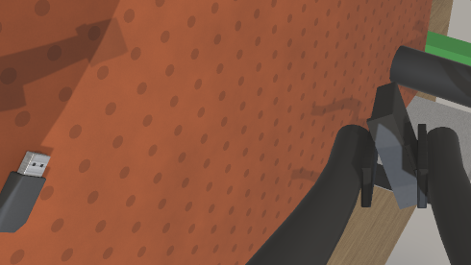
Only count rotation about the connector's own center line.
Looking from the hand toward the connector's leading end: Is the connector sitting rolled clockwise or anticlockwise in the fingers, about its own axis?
anticlockwise

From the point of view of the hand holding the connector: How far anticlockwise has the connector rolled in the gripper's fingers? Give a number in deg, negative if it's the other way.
20

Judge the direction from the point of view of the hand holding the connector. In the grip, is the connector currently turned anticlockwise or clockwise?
anticlockwise

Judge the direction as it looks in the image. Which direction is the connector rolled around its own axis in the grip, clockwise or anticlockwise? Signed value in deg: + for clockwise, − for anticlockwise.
-20
